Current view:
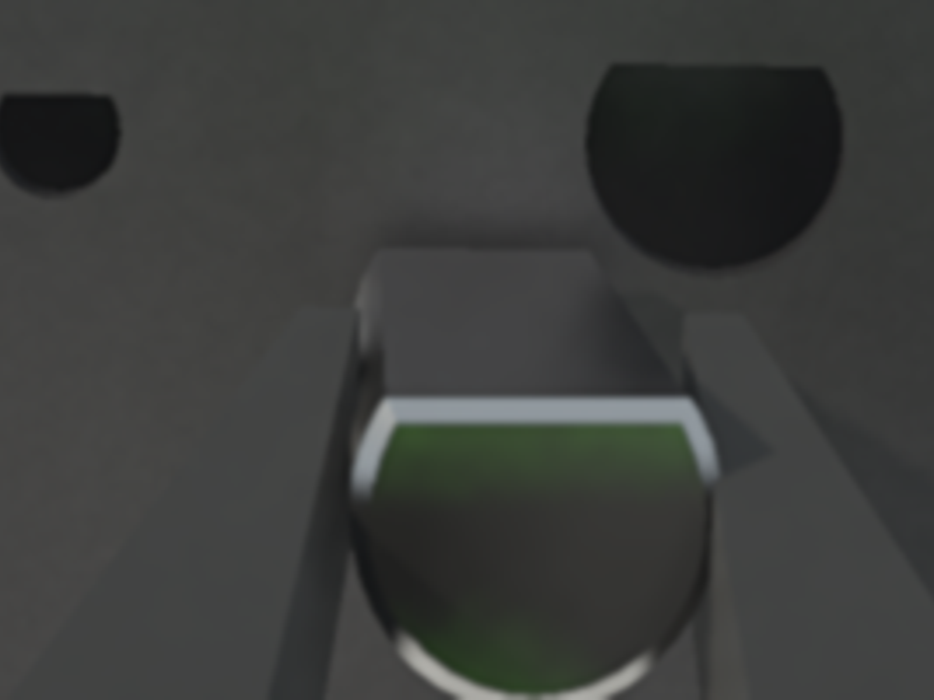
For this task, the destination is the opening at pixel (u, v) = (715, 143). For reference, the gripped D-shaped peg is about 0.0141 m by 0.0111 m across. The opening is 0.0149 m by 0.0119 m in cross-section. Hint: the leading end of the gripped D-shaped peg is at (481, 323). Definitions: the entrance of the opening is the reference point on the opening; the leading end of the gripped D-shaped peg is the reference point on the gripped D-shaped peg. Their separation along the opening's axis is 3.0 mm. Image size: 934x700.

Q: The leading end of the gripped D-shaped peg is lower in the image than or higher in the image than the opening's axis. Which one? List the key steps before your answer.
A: Leading end at (481, 323), opening at (715, 143)
Gap along the axis ≈ 3.0 mm
Pushed straight in, it lands at (483, 308)
Its miss has a component of 164.4 px toward the bottom of the picture
Scale that way ≈ 18.04 px/mm
Offset = 164.4 / 18.04 = 9.1 mm
=> lower
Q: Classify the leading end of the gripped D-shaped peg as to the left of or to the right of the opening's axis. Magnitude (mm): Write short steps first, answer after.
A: Leading end at (481, 323), opening at (715, 143)
Gap along the axis ≈ 3.0 mm
Pushed straight in, it lands at (483, 308)
Its miss has a component of 232.9 px left
Scale that way ≈ 17.71 px/mm
Offset = 232.9 / 17.71 = 13.2 mm
=> 13.2 mm left
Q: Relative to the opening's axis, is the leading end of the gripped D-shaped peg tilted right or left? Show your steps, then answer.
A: Leading end at (481, 323)
30 mm back along its center line: (513, 432)
If it were straight, that would be at (463, 521)
The difference has a component of 49.5 px right
At about 23.06 px/mm, that's 49.5 / 23.06 = 2.1 mm
Its rear end leans asin(2.1 / 30) = 4° that way, so its leading end points left
=> left
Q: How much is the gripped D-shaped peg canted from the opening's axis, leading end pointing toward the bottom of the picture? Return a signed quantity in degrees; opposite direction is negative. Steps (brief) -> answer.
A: Leading end at (481, 323)
30 mm back along its center line: (513, 432)
If it were straight, that would be at (463, 521)
The difference has a component of 86.6 px toward the top of the picture
At about 23.63 px/mm, that's 86.6 / 23.63 = 3.7 mm
Its rear end leans asin(3.7 / 30) = 7° that way, so its leading end points toward the bottom of the picture
=> 7
